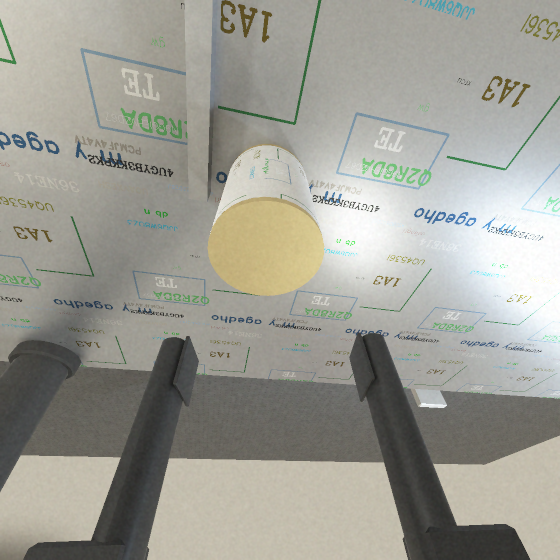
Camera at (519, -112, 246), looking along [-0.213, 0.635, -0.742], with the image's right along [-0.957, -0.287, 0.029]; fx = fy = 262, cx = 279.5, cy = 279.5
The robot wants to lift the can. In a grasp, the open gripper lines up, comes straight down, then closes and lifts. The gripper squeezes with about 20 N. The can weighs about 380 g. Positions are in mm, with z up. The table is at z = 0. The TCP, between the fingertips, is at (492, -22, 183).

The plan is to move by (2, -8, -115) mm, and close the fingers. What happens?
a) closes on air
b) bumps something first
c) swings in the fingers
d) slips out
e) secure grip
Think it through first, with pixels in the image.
Open fingertips: (226, 204) and (317, 203)
Their height above the table: 68 mm
Way in: a finger hits the can at (213, 226).
Answer: b

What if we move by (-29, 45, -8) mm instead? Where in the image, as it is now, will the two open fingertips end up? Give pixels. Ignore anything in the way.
(244, 386) and (358, 384)

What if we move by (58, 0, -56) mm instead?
(104, 241) and (230, 239)

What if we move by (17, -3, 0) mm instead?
(150, 337) and (318, 334)

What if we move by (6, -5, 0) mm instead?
(179, 339) and (345, 335)

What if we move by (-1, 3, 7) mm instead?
(192, 368) and (355, 365)

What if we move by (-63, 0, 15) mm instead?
(339, 400) and (492, 396)

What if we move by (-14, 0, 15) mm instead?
(224, 387) and (394, 382)
